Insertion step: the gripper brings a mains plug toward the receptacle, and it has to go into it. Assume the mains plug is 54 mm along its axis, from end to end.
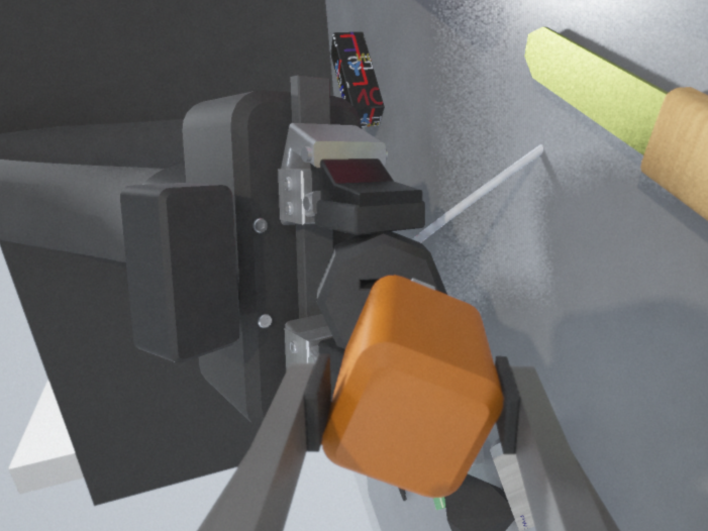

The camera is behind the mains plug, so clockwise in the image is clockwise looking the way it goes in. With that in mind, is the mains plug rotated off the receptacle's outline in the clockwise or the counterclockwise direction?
It's rotated off in the clockwise direction.
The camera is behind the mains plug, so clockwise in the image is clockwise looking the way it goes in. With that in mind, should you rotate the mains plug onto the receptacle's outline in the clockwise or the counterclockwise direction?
Rotate it in the counterclockwise direction.
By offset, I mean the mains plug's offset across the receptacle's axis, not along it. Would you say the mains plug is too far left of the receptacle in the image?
No
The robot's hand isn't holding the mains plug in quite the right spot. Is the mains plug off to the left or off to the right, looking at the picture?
It's off to the right.
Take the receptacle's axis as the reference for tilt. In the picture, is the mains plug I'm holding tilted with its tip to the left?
No
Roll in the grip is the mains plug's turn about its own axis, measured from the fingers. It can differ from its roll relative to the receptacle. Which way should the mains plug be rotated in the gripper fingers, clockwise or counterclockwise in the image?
Counterclockwise
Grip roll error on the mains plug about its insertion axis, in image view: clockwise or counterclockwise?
clockwise
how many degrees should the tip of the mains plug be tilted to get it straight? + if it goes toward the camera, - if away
-4°
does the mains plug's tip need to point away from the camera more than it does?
yes
